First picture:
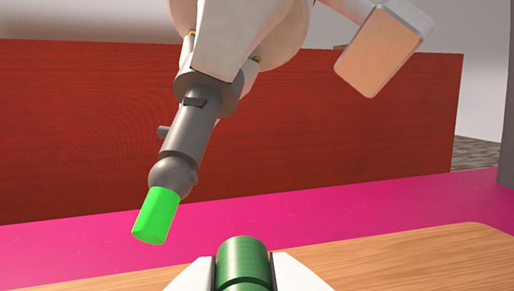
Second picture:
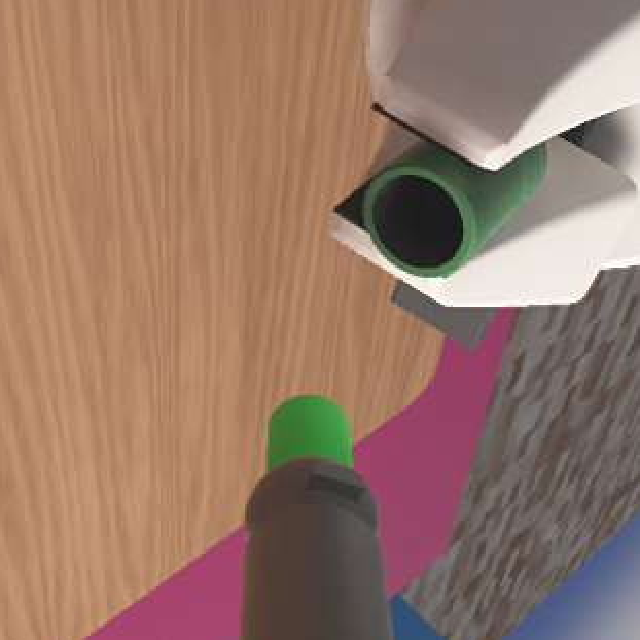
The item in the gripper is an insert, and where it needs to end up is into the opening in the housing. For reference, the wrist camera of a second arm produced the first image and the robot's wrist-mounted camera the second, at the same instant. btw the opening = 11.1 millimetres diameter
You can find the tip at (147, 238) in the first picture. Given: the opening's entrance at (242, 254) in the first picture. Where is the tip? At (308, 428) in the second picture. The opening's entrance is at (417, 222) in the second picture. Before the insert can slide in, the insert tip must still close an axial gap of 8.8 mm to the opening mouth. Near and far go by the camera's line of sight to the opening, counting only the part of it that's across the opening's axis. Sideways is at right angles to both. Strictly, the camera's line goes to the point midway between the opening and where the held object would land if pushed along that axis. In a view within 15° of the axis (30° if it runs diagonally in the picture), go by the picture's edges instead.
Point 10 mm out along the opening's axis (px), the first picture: (241, 229)
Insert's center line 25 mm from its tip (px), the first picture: (176, 166)
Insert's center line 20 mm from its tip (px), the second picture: (311, 525)
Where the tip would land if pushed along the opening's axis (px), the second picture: (343, 391)
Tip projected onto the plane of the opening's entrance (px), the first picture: (140, 260)
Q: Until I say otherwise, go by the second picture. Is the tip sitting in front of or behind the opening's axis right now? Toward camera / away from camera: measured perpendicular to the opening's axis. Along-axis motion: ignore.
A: Behind
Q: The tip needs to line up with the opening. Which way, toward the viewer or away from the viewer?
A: Toward
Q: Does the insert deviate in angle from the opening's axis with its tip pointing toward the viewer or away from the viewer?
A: Away
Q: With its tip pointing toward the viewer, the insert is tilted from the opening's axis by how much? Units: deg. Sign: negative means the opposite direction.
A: -25
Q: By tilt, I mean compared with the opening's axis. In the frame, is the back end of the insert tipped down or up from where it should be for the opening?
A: down
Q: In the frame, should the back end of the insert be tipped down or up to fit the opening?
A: up
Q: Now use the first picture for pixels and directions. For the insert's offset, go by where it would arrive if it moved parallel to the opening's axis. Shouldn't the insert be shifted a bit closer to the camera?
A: Yes
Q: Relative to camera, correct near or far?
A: Near
